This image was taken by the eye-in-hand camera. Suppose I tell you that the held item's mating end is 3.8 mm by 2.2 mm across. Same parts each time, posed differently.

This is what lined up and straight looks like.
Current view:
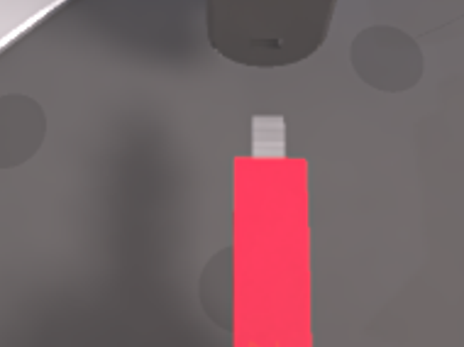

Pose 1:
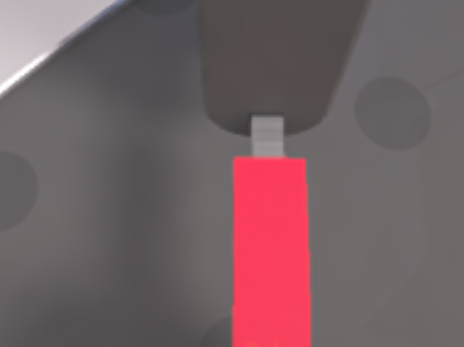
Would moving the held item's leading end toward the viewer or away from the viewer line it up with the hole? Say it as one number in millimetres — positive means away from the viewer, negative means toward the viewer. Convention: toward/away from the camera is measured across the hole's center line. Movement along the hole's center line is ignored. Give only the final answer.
0
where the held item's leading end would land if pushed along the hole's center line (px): (266, 118)
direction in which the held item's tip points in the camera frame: [0.00, -0.94, 0.33]
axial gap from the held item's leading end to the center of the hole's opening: 0 mm

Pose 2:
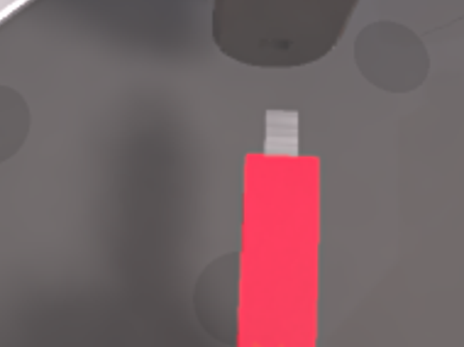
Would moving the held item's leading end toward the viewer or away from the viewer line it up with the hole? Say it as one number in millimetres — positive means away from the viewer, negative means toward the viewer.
-2
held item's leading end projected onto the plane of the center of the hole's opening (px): (279, 54)
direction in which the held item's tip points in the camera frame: [0.05, -0.96, 0.27]
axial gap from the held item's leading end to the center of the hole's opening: 8 mm

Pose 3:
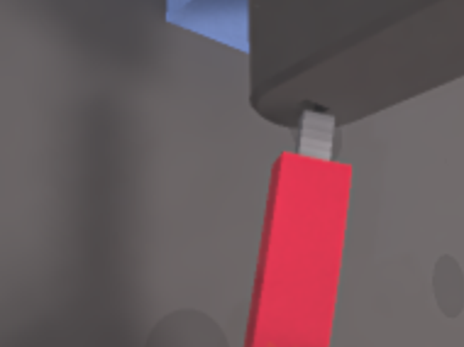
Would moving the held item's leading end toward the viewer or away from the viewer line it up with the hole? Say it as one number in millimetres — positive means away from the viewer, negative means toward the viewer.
-1
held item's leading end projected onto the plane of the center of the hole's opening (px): (317, 112)
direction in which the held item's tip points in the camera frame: [0.16, -0.95, 0.26]
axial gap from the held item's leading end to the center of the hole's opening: 1 mm
